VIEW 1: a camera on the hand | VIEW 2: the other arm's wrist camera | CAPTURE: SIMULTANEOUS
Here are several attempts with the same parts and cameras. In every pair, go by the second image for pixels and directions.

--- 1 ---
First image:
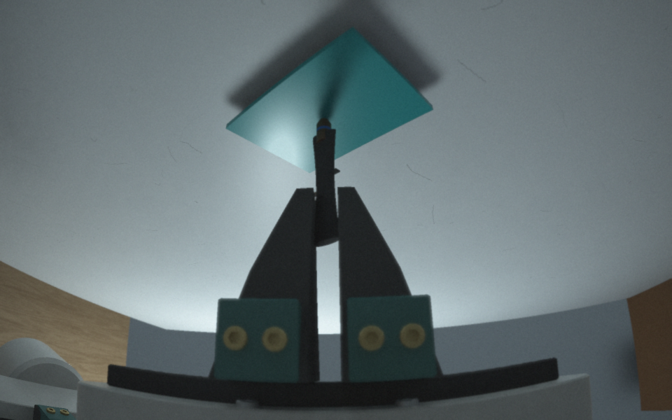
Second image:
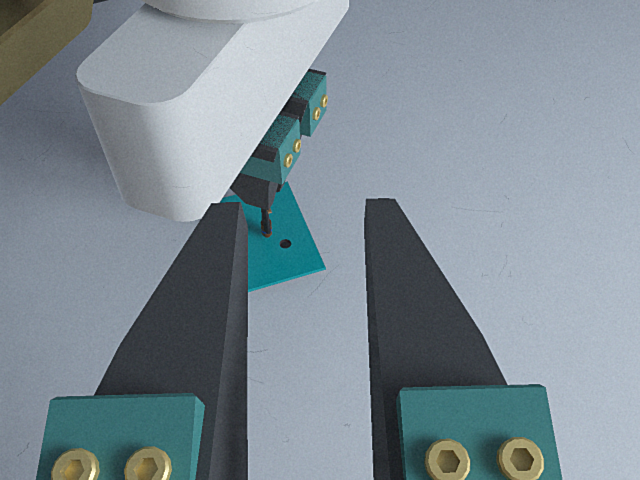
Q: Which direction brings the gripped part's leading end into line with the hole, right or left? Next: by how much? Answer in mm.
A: Right, 7.9 mm
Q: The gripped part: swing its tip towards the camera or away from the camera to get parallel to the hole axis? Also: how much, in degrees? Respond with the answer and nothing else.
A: Away, 0.6 degrees
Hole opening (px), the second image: [285, 243]
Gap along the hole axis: 0.2 mm

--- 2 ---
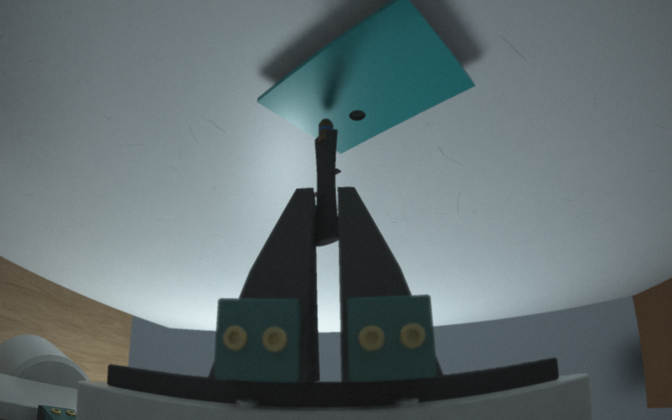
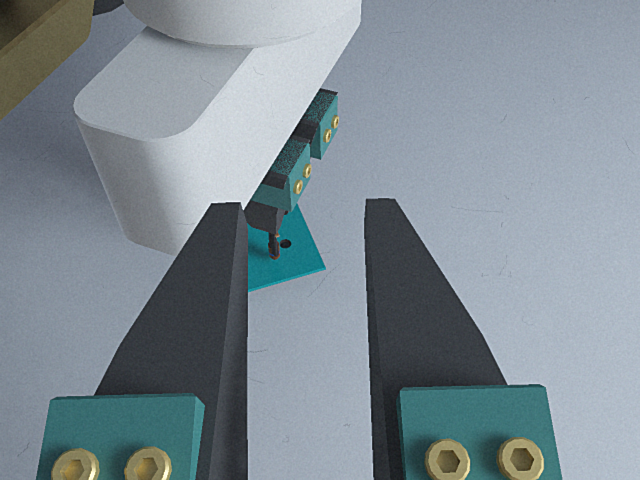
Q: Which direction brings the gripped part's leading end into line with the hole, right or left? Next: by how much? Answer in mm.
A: Right, 5.3 mm
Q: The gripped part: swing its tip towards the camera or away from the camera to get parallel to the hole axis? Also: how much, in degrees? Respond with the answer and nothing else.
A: 0.0 degrees
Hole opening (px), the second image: [285, 243]
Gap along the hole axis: 2.6 mm

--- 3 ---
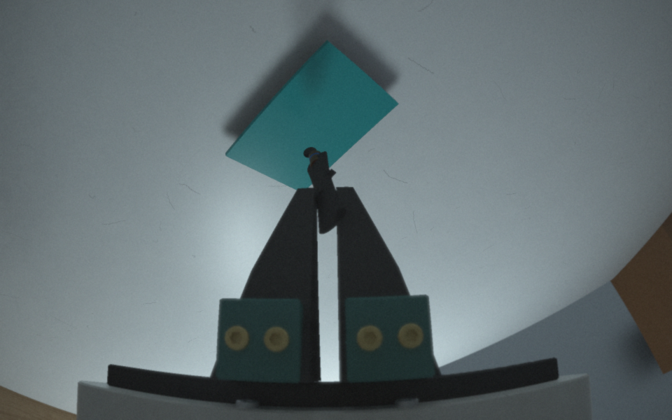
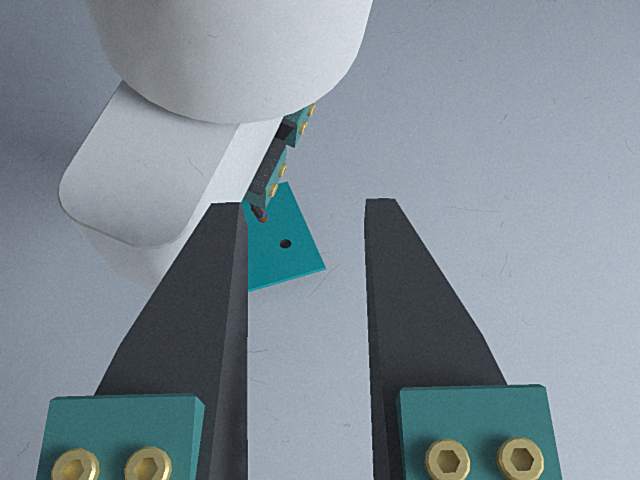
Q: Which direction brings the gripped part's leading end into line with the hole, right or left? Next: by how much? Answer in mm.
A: Right, 8.4 mm
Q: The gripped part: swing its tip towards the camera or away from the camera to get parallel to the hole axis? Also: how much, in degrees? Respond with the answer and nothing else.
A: Away, 3.3 degrees
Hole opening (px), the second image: [285, 243]
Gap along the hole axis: 12.7 mm

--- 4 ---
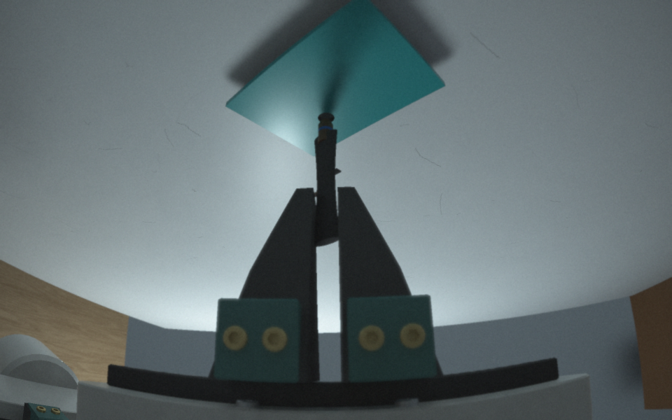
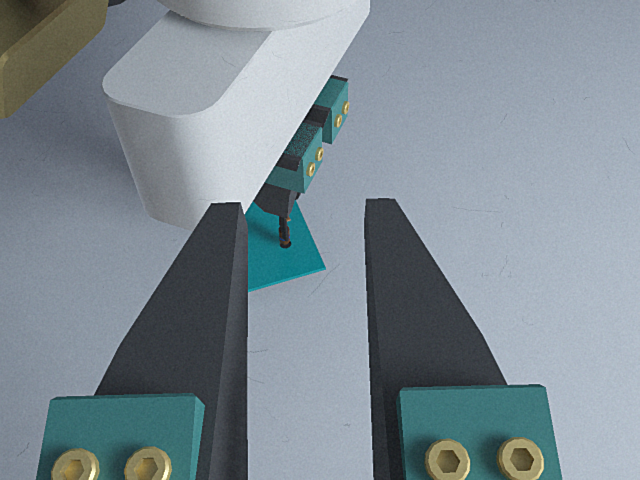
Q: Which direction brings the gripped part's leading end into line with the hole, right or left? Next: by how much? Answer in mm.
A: Right, 0.1 mm
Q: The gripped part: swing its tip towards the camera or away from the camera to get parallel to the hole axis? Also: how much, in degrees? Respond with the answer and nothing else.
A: Away, 0.1 degrees
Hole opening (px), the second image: [285, 243]
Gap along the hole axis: 1.5 mm
